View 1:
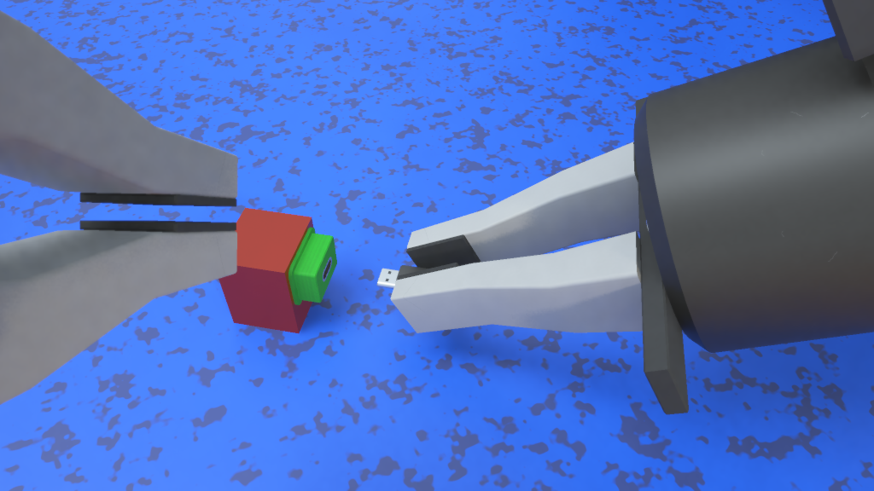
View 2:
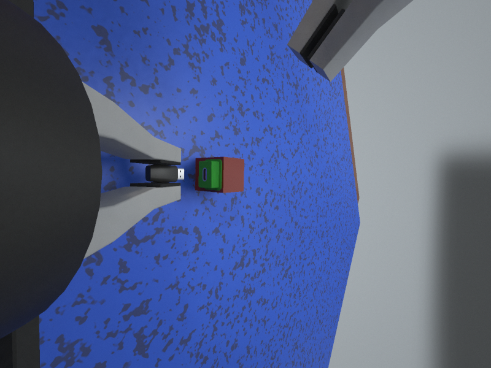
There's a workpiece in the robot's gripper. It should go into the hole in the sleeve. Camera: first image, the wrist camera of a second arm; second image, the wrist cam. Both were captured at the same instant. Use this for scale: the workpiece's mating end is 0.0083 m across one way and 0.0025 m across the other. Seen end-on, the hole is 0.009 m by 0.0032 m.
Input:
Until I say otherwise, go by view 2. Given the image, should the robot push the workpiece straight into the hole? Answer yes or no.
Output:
Yes. It's lined up and straight, so push it straight in.

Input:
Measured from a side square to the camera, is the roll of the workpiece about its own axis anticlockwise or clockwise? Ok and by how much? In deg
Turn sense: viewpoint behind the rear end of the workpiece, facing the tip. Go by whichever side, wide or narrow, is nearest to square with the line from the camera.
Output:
Can't tell exactly from this view: somewhere between 24 degrees clockwise and 9 degrees anticlockwise. I'd look again from closer, or from another side.
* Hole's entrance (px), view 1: (327, 269)
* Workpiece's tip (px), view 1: (379, 277)
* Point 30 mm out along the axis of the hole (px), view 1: (406, 281)
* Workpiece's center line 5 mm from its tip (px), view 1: (393, 279)
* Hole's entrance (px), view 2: (204, 174)
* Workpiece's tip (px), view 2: (183, 174)
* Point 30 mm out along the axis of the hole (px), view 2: (170, 173)
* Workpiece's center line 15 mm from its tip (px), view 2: (164, 173)
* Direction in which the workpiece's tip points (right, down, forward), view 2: [0.61, -0.02, 0.79]
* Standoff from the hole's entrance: 2.0 cm
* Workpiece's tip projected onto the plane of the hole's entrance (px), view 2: (204, 174)
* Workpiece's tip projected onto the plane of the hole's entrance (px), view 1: (327, 269)
